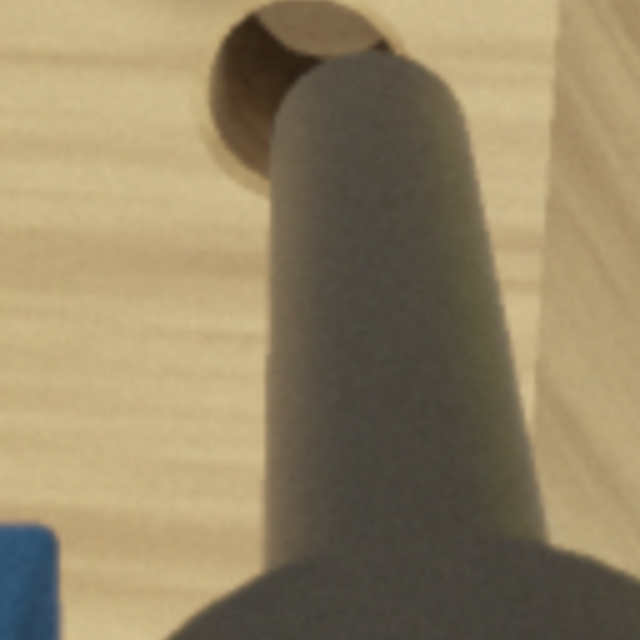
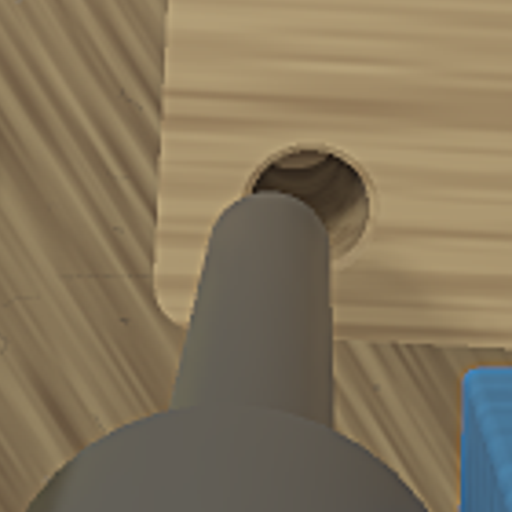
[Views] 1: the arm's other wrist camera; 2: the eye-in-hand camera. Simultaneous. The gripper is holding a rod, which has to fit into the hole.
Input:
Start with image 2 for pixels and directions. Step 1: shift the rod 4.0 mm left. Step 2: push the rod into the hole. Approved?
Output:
Not yet. That move goes the wrong way. Swing the rod's back end 3° right and 4° away from the camera, pivoting on its tip. Shift the rod 4.0 mm right. Then push it straight in.
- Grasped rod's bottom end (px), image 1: (370, 146)
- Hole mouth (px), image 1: (304, 96)
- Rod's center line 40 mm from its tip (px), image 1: (403, 520)
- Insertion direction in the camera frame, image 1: [0.00, -0.16, 0.99]
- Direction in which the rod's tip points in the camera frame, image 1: [-0.06, -0.22, 0.97]
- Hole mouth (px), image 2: (309, 211)
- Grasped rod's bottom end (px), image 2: (269, 251)
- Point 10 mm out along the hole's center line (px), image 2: (316, 250)
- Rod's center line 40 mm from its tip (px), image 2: (248, 445)
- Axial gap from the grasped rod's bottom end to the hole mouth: 10.1 mm
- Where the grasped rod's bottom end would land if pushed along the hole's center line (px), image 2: (265, 212)
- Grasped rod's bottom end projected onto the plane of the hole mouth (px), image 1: (376, 94)
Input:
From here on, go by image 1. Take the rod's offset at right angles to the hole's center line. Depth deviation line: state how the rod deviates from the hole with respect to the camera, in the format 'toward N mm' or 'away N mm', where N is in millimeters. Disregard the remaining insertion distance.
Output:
toward 0.7 mm
